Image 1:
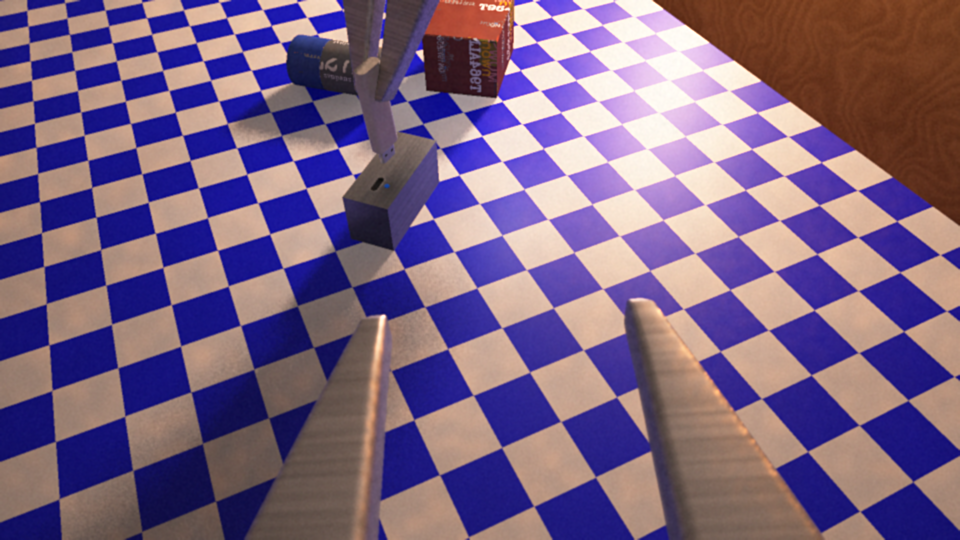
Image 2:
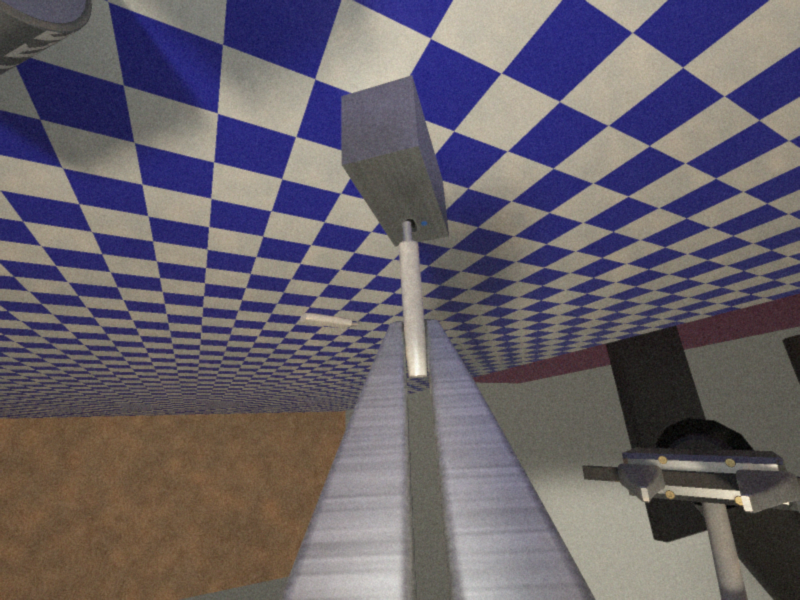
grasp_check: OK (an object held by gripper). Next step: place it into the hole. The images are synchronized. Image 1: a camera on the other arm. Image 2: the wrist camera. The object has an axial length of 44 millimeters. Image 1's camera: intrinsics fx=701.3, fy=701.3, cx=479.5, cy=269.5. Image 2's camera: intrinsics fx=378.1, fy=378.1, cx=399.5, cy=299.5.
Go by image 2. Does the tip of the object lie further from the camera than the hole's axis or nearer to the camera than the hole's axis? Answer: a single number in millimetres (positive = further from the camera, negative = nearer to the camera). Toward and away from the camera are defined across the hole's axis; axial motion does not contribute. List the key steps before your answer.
Image 2: leading end at (406, 226), hole at (411, 225)
Image 1: leading end at (388, 157), hole at (377, 184)
Let g be the gap along the axis, d the offset away from image 2's camera, and s the offset to the right in image 2
s ≈ -1.6 mm
In image 2 it looks 0.3 mm out along the axis: 0.86 g + 0.52 d = 0.3
In image 1 it looks 10.0 mm out along the axis: 0.77 g - 0.45 d - 0.46 s = 10.0
Solving: g = 6.3 mm, d = -9.8 mm
Answer: -9.8

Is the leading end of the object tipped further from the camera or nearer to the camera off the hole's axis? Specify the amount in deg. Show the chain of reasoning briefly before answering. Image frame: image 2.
If it were straight, the object would be seen about 59° from end-on
It's seen about 65° from end-on
Its back end leans 65 - 59 = 6° further from the camera, so its leading end points nearer to the camera
Answer: 6° nearer

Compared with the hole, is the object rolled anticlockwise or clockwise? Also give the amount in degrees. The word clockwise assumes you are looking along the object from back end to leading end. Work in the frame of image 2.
13° clockwise
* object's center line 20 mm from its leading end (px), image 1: (379, 119)
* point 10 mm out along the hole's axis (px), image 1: (374, 164)
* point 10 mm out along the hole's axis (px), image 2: (413, 252)
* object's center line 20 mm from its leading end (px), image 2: (411, 290)
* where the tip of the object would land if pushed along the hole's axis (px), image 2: (405, 209)
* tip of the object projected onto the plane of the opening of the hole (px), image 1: (389, 169)

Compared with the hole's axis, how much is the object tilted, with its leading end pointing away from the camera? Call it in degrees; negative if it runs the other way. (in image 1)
4

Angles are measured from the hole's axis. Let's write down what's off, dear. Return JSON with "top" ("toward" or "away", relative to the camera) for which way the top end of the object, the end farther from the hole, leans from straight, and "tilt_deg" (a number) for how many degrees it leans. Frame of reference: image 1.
{"top": "toward", "tilt_deg": 4}

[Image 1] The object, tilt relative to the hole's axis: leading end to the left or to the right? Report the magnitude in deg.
4° right
